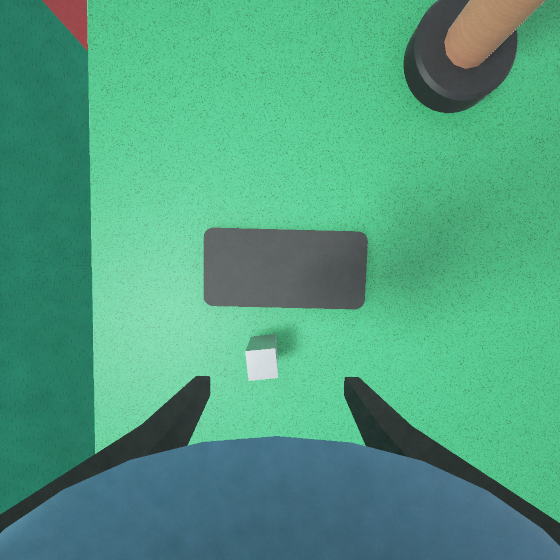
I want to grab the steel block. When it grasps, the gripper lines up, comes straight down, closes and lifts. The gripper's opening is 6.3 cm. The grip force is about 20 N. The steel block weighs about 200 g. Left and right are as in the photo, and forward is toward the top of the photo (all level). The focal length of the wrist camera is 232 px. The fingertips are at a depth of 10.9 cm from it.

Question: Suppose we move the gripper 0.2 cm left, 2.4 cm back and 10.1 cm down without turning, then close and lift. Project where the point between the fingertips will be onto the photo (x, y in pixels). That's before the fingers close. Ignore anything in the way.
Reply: (275, 353)

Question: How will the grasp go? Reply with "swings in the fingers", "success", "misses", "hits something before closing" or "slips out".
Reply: success

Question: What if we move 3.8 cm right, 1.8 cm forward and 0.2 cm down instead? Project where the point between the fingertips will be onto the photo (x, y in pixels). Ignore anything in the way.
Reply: (357, 347)

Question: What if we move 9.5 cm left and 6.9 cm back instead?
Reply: (82, 522)
